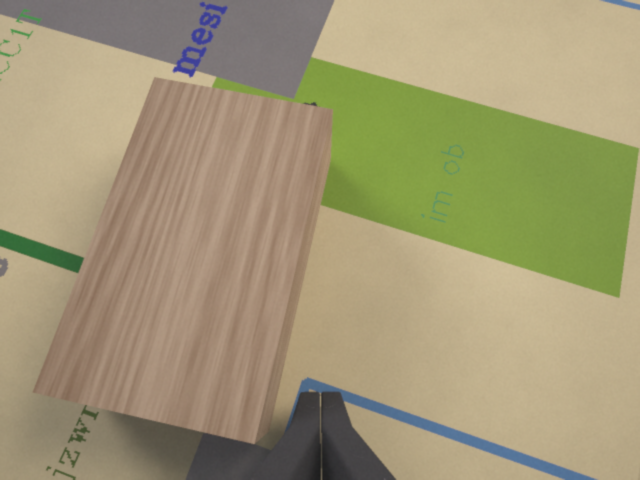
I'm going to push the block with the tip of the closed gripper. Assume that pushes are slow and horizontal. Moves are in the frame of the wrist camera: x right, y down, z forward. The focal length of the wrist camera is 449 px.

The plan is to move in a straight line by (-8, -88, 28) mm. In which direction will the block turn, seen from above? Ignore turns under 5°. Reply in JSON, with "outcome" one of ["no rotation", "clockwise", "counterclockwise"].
{"outcome": "counterclockwise"}

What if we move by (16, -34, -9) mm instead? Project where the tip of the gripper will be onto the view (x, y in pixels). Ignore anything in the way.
(375, 320)
